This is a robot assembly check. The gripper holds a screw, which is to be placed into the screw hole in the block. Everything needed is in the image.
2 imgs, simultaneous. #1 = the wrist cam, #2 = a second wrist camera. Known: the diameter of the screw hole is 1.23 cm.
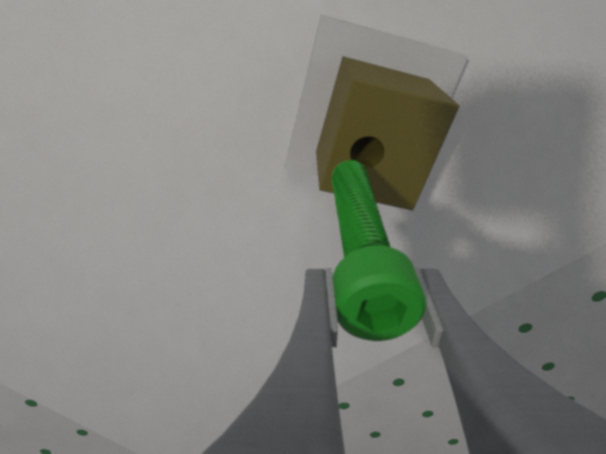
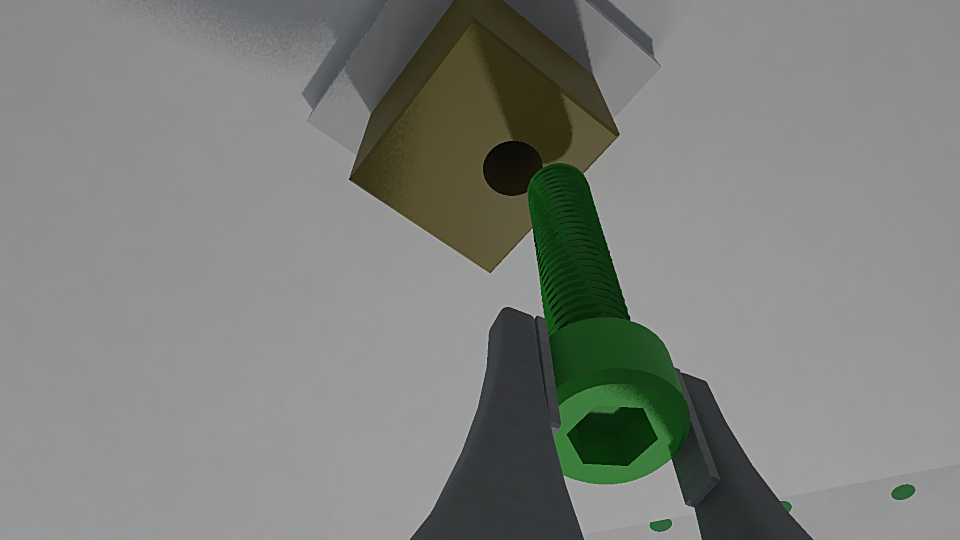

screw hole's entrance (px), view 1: (367, 152)
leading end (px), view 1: (349, 175)
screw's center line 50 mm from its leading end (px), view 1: (370, 268)
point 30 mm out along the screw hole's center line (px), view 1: (381, 192)
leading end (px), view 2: (558, 190)
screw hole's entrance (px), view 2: (512, 168)
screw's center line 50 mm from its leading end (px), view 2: (594, 355)
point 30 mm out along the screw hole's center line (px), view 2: (520, 242)
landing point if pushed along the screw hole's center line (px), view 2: (552, 166)
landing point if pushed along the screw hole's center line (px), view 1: (346, 162)
